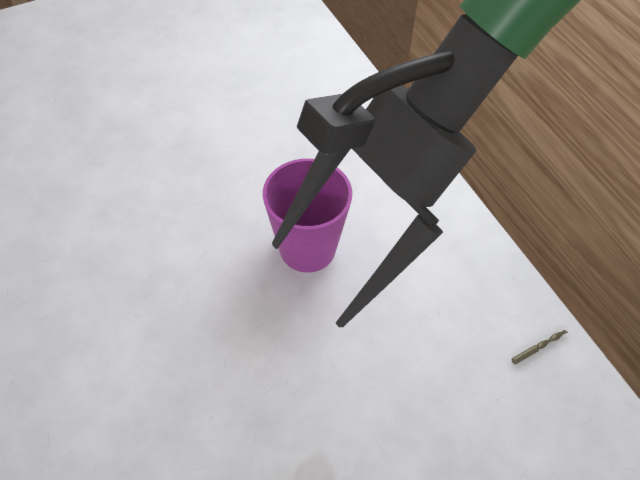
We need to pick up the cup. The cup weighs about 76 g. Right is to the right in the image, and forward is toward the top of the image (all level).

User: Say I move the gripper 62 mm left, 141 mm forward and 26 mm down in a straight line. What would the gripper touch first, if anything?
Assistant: The cup
